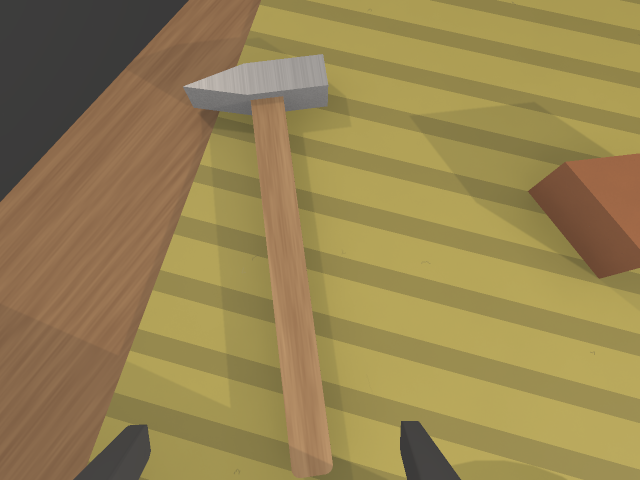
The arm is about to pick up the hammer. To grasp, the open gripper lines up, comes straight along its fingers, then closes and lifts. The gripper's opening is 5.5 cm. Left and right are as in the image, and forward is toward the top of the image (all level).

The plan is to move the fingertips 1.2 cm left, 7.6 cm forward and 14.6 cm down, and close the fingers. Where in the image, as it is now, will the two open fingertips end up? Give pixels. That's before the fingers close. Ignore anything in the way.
(239, 254) and (329, 253)

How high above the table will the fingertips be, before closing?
1.0 cm

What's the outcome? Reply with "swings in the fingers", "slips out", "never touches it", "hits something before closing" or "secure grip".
swings in the fingers

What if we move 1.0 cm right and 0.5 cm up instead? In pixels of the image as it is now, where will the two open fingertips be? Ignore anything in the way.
(188, 443) and (453, 439)

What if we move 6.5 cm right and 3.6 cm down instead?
(410, 415) and (591, 412)
